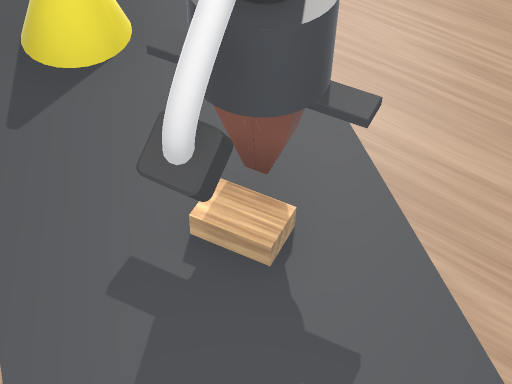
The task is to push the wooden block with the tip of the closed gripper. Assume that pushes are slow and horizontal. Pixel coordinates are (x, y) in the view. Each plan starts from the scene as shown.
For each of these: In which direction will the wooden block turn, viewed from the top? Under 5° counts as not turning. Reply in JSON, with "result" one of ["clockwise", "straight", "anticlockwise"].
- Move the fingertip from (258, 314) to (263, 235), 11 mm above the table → {"result": "anticlockwise"}
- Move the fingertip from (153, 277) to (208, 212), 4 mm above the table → {"result": "clockwise"}
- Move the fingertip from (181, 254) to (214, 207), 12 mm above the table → {"result": "clockwise"}
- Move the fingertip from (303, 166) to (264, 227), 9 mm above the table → {"result": "clockwise"}
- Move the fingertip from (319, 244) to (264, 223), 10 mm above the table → {"result": "straight"}
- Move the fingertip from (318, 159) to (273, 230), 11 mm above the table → {"result": "clockwise"}
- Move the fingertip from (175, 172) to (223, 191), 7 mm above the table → {"result": "clockwise"}
